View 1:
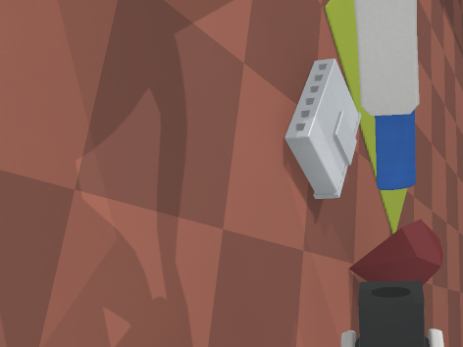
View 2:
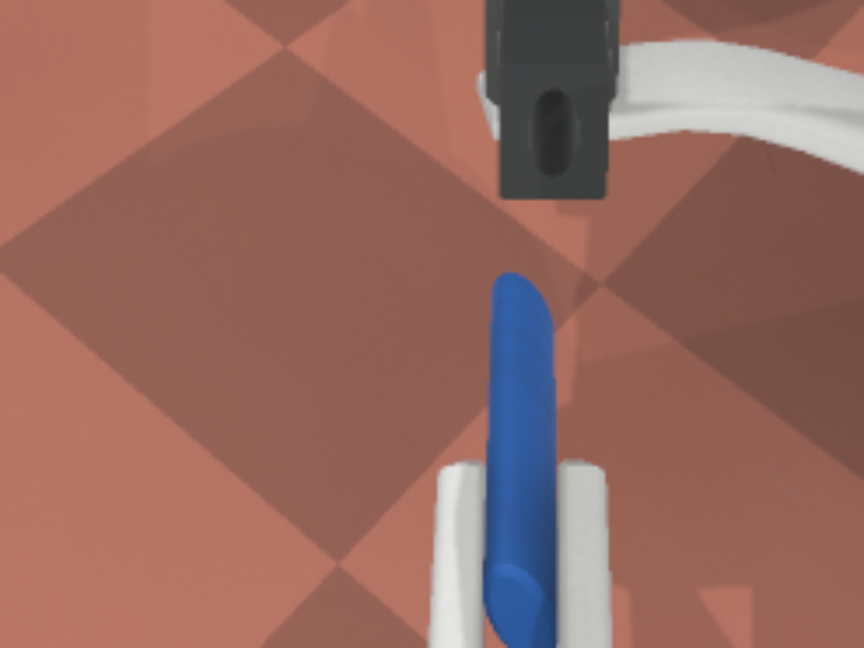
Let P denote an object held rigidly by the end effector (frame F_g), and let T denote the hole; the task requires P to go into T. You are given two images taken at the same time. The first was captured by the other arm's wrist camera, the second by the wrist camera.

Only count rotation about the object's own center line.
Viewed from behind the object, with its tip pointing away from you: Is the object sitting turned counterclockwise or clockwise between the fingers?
counterclockwise
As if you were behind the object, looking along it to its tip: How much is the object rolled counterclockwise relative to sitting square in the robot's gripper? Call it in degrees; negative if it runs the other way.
18
